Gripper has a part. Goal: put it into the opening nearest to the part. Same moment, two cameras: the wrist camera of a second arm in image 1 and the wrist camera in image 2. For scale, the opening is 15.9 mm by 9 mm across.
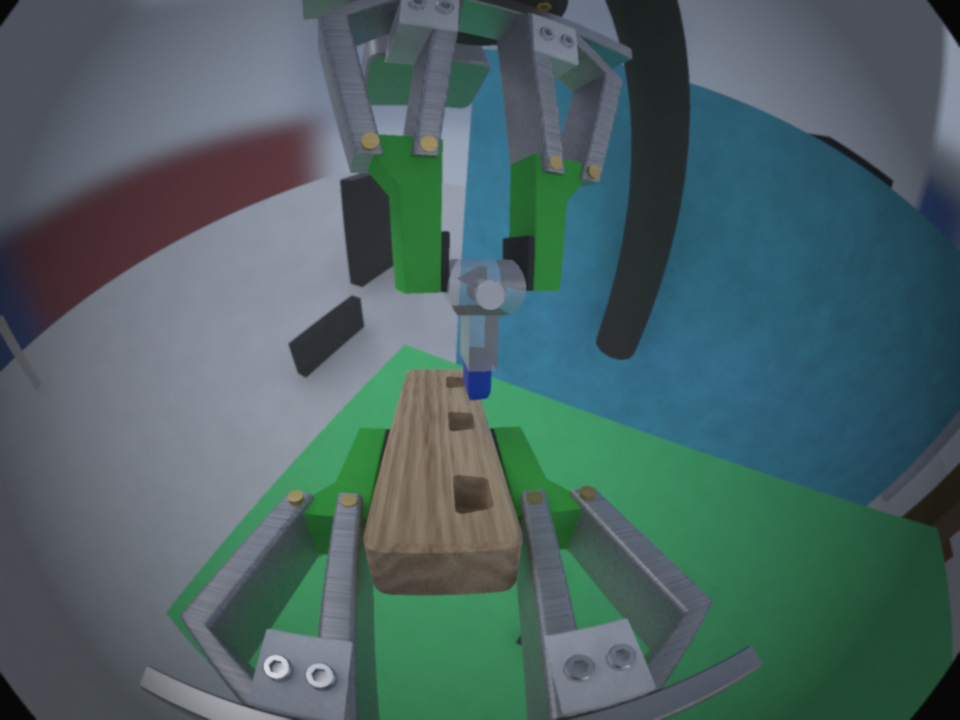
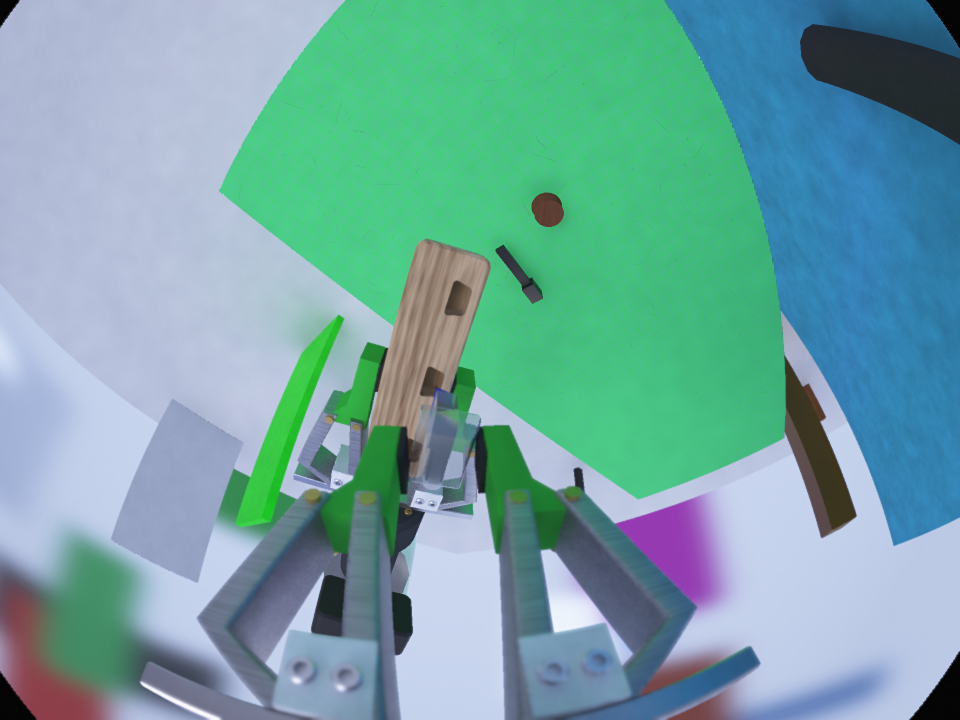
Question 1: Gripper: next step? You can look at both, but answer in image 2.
Turn the part 3 degrees clockwise, as seen from its back end. Shift the part 4 mm to the left and 3 mm toward the viewer. Then push it straight in.
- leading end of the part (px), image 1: [476, 393]
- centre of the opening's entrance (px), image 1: [461, 420]
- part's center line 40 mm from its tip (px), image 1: [478, 269]
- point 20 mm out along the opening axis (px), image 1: [462, 364]
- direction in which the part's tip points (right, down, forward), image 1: [-0.01, 0.97, 0.25]
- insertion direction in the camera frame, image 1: [-0.02, 0.97, 0.24]
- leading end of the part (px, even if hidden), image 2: [441, 400]
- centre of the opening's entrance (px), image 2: [432, 383]
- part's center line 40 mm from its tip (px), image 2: [442, 456]
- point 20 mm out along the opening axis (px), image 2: [432, 404]
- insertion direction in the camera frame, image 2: [-0.09, -0.35, 0.93]
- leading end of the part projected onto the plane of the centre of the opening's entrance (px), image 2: [441, 389]
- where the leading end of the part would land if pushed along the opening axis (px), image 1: [475, 423]
